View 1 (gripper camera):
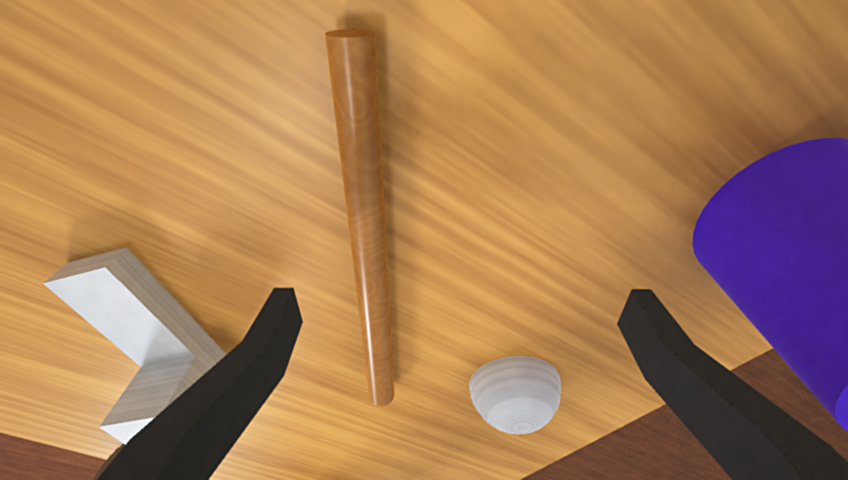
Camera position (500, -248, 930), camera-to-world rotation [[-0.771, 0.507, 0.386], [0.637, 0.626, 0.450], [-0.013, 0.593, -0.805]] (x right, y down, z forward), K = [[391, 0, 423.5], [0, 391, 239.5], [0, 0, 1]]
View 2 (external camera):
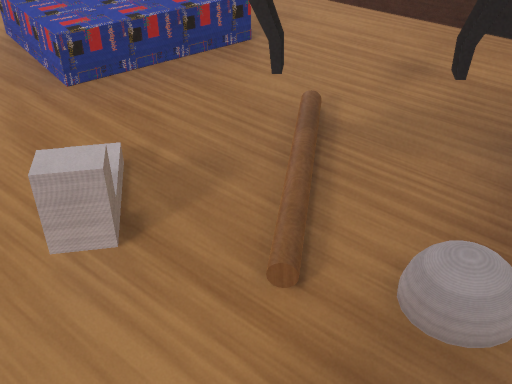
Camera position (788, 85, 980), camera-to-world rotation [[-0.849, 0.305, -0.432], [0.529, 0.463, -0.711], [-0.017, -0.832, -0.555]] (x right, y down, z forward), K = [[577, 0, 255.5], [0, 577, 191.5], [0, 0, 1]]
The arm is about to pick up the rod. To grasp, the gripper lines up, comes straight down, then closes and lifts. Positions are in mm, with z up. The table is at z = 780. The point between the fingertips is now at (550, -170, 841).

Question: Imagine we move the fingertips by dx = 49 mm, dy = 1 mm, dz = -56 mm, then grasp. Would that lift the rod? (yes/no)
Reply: yes
